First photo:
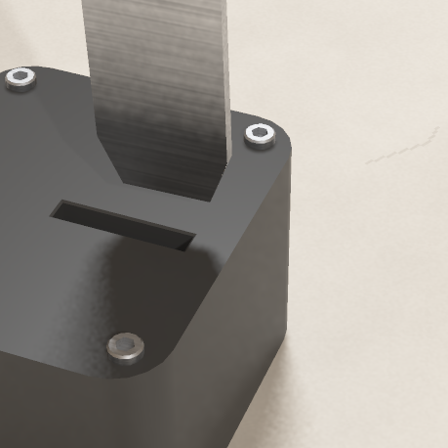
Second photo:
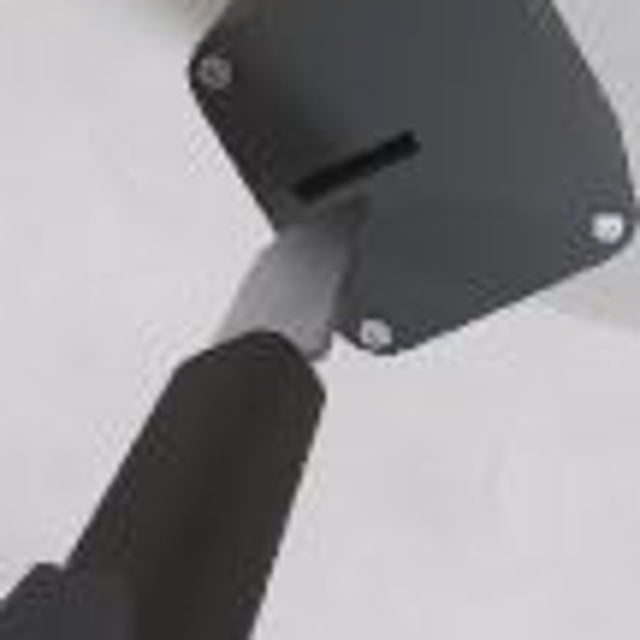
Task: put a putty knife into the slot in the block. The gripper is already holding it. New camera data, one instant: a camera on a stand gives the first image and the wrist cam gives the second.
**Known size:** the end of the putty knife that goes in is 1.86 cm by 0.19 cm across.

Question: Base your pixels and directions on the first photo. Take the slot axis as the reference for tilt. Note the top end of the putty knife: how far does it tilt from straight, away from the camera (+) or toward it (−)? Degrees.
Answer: -2°

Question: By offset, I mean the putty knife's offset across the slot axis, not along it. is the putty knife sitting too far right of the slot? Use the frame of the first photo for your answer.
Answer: yes

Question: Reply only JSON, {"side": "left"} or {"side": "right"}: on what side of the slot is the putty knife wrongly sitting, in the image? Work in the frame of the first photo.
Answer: {"side": "right"}

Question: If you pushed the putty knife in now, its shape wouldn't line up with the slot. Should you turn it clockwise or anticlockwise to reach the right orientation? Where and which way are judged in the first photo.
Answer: Turn it clockwise.

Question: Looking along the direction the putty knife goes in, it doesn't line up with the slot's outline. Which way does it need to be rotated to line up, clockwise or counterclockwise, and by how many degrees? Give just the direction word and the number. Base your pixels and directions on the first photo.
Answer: clockwise 2

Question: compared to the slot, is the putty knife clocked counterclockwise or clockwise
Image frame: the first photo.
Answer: counterclockwise
